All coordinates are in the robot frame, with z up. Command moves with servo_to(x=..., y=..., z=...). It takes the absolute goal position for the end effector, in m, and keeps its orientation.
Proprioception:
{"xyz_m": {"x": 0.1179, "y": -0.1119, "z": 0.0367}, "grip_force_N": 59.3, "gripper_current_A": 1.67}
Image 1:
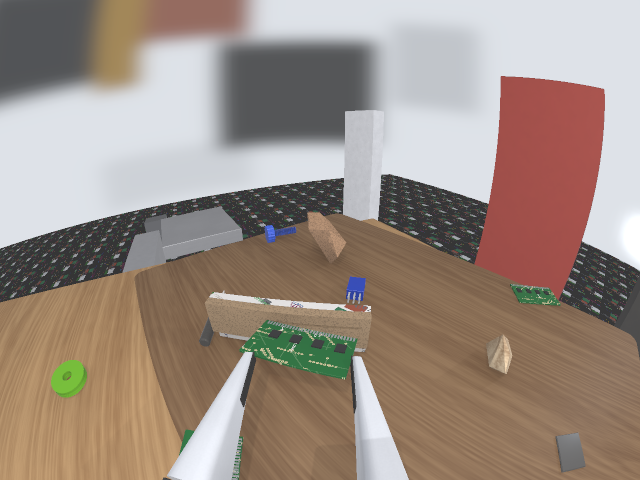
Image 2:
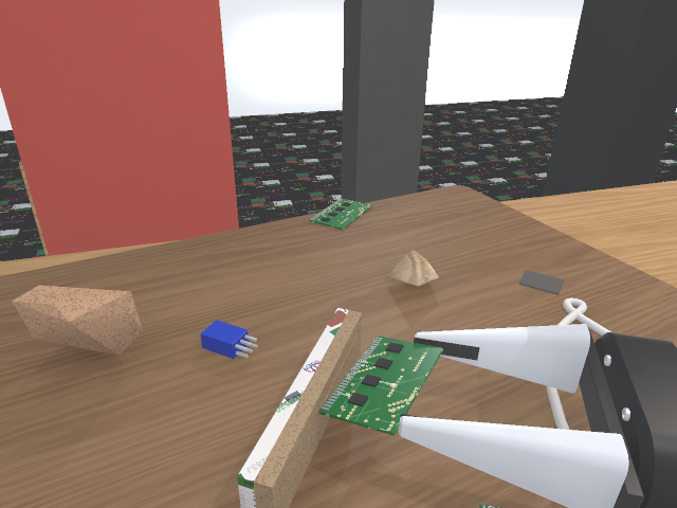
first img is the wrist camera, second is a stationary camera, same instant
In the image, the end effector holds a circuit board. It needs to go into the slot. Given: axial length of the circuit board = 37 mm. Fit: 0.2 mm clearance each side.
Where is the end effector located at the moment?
{"x": 0.1179, "y": -0.1119, "z": 0.0367}
